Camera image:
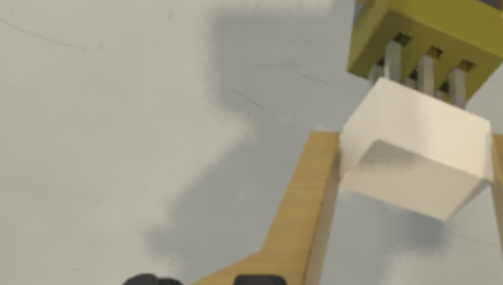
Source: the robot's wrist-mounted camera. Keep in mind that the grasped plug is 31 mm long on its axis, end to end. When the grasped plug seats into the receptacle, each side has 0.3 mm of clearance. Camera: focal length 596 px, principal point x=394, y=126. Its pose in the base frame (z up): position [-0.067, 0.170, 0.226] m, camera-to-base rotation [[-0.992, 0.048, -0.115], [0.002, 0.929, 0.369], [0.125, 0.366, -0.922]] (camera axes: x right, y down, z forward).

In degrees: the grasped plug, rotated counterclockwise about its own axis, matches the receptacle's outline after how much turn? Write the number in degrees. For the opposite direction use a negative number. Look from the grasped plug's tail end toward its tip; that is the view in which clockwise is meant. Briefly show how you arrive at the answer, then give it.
Across its tip, its midline runs from x=379, y=55 to x=451, y=86
Matched to the receptacle, that would run from x=379, y=56 to x=451, y=85
So it's rolled about 2° clockwise
So: 2

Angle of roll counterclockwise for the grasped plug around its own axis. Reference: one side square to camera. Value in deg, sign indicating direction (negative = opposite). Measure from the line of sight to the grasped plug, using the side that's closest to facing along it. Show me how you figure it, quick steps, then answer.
Across its tip, its midline runs from x=379, y=55 to x=451, y=86
Square to the camera, that would run from x=375, y=70 to x=457, y=71
So it's rolled about 29° clockwise
So: -29

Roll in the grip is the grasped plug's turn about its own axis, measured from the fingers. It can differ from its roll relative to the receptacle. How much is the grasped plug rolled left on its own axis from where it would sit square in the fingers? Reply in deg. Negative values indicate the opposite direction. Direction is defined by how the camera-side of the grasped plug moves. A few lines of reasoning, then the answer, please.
Across its tip, its midline runs from x=379, y=55 to x=451, y=86
Square in the fingers, that would run from x=375, y=70 to x=457, y=71
So it's rolled about 29° right
So: -29

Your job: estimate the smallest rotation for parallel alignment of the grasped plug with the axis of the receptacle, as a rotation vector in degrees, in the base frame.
[0, 0, 0]

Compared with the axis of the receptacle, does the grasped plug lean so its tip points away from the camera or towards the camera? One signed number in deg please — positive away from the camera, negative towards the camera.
0

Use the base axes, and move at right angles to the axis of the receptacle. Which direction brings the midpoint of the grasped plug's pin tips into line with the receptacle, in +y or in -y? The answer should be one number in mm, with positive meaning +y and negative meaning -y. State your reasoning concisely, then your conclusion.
Move right ≈ 2.0 mm, along [-0.99, -0.01, 0.17]
Move away from the camera ≈ -0.5 mm, along [-0.08, 0.89, -0.45]
y: 2.0 × -0.01 + -0.5 × 0.89 = -0.5 mm
So: -0.5

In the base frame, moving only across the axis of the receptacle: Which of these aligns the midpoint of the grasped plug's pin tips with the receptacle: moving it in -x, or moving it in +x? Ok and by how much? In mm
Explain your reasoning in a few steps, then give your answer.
Move right ≈ 2.0 mm, along [-0.99, -0.01, 0.17]
Move away from the camera ≈ -0.5 mm, along [-0.08, 0.89, -0.45]
x: 2.0 × -0.99 + -0.5 × -0.08 = -1.9 mm
So: 1.9 mm -x
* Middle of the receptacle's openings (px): x=425, y=66
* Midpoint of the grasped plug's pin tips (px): x=416, y=71
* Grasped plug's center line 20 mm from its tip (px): x=415, y=140
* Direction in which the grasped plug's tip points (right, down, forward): [0.03, -0.76, 0.65]
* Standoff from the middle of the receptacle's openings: 1.2 mm
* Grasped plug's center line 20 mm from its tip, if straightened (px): x=415, y=140
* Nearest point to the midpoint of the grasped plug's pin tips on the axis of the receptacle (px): x=425, y=69
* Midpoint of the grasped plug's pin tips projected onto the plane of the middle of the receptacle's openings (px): x=416, y=67
